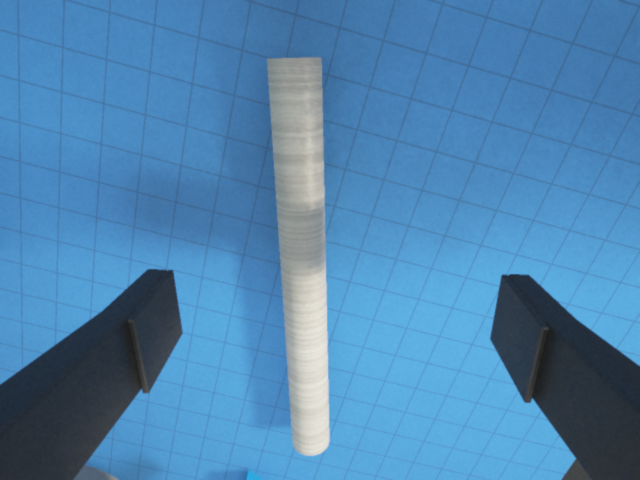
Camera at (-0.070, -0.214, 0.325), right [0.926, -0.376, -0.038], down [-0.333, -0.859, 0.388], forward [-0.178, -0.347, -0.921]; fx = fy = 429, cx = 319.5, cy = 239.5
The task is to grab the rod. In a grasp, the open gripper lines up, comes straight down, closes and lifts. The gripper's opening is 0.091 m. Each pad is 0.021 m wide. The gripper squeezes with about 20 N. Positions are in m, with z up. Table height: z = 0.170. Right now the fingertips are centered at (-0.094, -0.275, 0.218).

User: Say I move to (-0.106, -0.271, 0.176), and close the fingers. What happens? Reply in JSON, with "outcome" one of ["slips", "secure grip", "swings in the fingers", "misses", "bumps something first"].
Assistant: {"outcome": "secure grip"}

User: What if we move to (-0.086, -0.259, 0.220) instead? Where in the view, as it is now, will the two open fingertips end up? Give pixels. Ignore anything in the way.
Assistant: (174, 250) and (513, 254)
